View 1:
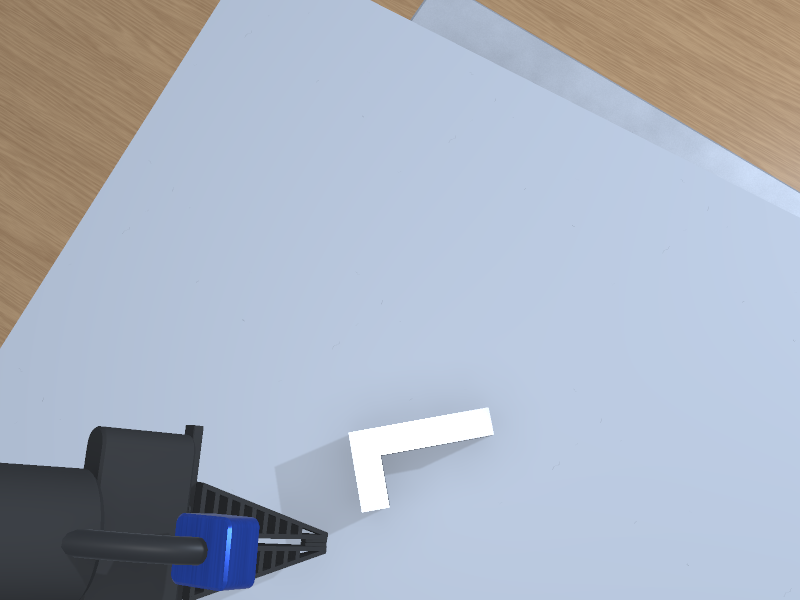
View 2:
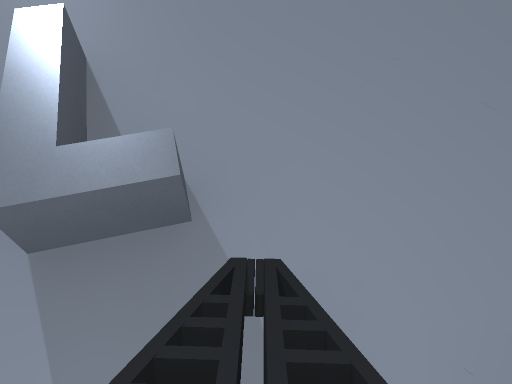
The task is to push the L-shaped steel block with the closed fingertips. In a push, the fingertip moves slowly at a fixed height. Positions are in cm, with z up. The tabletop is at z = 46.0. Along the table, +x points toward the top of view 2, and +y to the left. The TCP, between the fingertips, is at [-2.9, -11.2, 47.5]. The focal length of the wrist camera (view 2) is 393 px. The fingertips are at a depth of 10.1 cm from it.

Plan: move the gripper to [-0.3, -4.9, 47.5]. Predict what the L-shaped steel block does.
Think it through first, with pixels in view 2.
The push goes from [255, 269] to [37, 185].
In view 2, it goes mostly left.
The center of mass is at [67, 131]. Projected to the push's height, it's at [63, 125].
The push's line passes below the center of mass.
Pushing left, below the center of mass, turns it clockwise.
Answer: It slides, and turns clockwise by about 15° (seen from above).
